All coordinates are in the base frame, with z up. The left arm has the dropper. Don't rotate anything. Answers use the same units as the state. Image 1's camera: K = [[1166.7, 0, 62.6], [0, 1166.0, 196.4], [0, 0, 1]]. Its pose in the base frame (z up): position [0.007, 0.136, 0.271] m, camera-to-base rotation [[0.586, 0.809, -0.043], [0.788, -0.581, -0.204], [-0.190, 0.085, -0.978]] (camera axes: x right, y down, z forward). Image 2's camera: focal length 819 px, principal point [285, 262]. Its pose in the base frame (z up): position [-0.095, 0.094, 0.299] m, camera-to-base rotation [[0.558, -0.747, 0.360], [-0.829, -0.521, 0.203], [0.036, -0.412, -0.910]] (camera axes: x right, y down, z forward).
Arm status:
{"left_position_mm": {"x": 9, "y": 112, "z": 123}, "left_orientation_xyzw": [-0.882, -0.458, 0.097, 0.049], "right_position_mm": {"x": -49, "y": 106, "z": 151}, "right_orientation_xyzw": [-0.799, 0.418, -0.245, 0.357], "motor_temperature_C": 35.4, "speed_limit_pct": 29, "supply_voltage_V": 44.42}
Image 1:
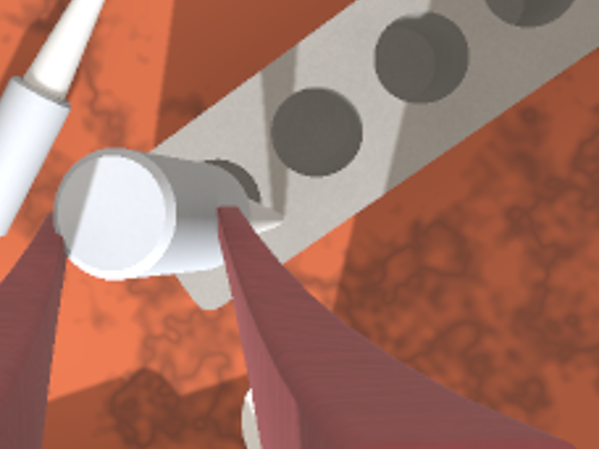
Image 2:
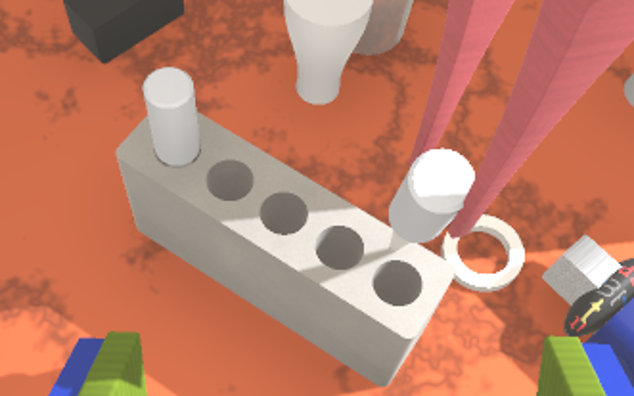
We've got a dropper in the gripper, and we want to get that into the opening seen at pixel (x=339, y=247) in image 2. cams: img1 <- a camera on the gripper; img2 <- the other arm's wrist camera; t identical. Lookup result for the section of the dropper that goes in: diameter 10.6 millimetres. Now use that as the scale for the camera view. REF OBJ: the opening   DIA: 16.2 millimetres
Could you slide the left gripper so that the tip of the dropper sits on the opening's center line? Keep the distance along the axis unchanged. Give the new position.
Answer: {"x": 0, "y": 127, "z": 123}
